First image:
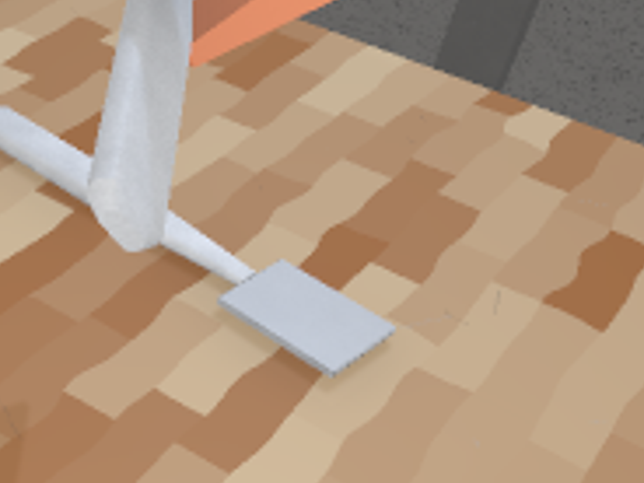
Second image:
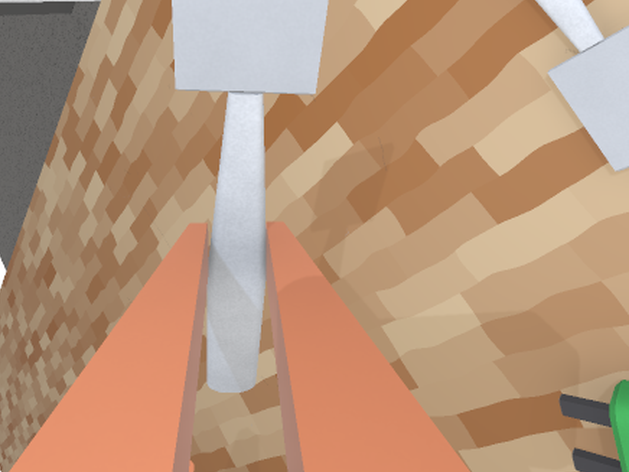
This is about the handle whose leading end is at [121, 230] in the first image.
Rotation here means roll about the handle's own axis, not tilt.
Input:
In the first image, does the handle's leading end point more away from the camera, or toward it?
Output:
Toward
